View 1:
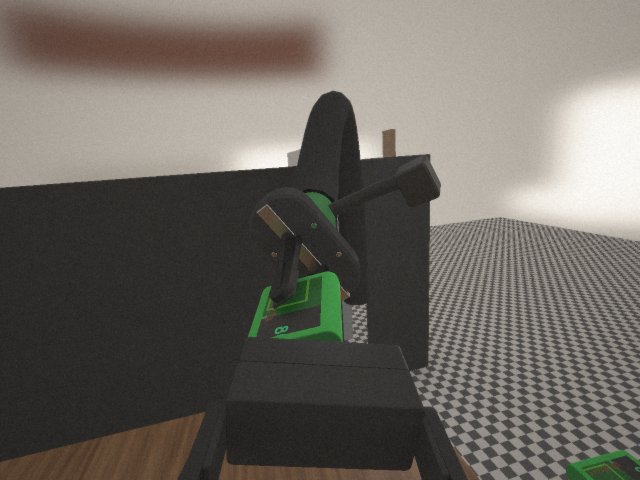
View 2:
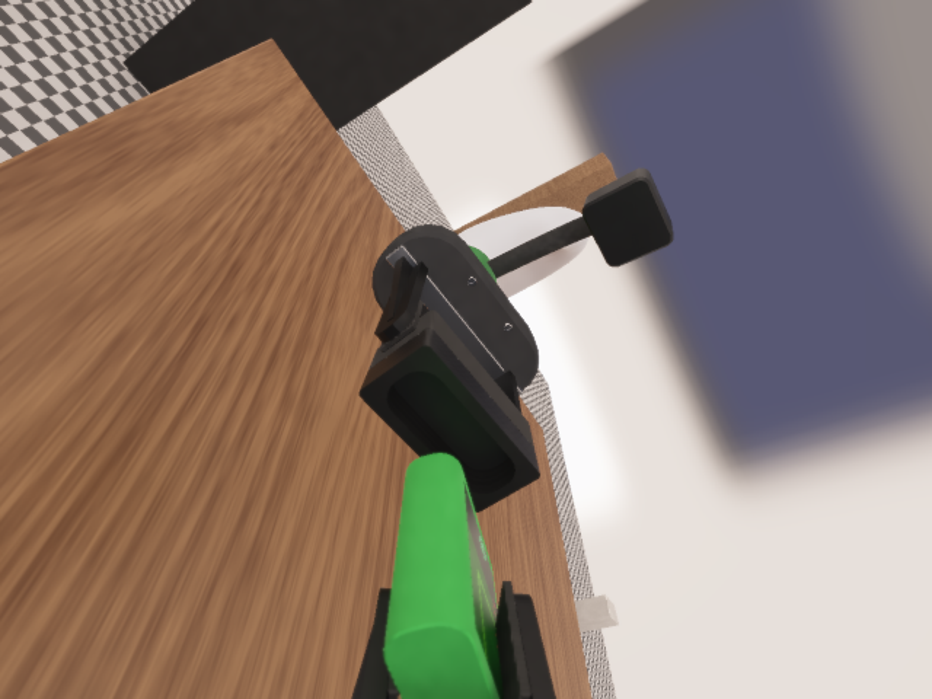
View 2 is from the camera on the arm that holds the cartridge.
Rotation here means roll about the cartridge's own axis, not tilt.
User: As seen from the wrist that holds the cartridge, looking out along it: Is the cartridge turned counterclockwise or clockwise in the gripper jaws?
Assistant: Counterclockwise
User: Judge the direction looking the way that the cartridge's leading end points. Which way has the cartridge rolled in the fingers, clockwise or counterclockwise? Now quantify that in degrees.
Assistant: Counterclockwise, 21 deg
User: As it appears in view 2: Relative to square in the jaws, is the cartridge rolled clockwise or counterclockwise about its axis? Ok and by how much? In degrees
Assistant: Counterclockwise, 21 deg
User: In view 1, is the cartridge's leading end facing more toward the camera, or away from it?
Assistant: Toward
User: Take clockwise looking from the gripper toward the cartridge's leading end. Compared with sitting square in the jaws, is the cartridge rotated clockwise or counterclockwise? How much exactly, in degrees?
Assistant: Counterclockwise, 21 deg
